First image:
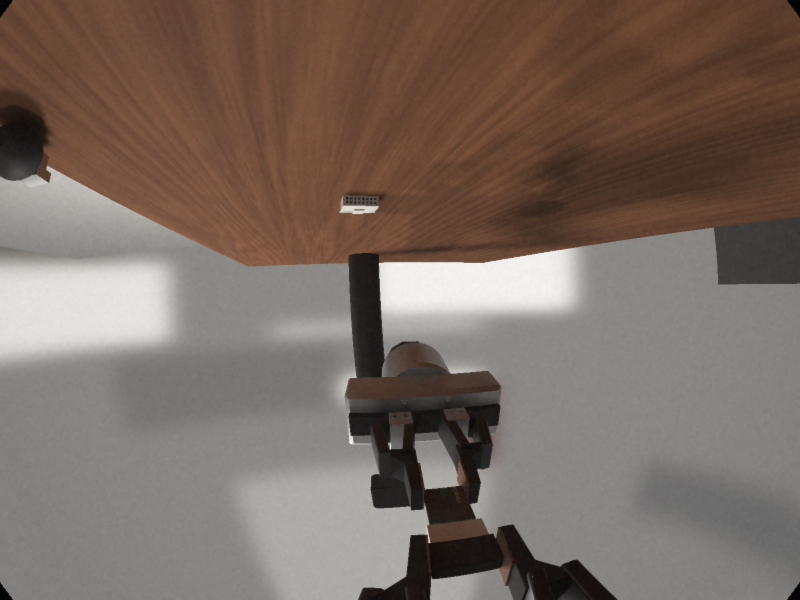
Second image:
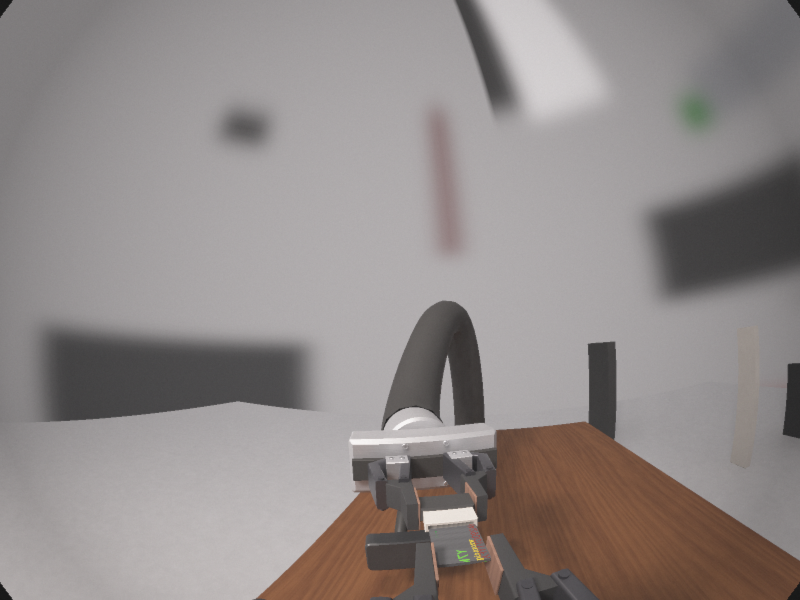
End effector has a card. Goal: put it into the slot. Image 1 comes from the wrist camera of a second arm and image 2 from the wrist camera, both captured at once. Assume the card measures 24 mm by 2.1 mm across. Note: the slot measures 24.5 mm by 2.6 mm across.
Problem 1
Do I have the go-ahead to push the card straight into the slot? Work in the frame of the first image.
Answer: Yes. It's lined up and straight, so push it straight in.
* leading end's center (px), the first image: [452, 522]
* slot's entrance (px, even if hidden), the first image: [454, 525]
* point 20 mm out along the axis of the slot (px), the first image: [446, 503]
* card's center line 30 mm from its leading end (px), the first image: [443, 490]
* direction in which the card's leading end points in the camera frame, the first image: [0.05, 0.01, -1.00]
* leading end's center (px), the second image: [452, 528]
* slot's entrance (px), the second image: [451, 525]
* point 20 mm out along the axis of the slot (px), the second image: [458, 546]
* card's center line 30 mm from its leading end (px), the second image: [463, 561]
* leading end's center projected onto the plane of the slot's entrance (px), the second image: [451, 525]
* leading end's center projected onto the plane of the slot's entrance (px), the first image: [454, 525]

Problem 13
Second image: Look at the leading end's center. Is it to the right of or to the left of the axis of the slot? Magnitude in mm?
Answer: left, 0.1 mm
